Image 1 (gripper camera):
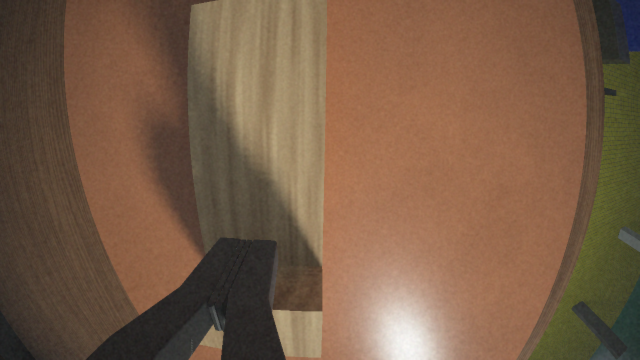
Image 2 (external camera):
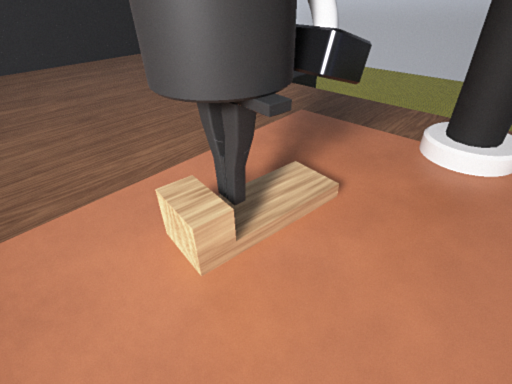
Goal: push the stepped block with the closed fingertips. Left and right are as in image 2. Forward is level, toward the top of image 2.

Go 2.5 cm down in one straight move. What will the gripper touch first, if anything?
The stepped block
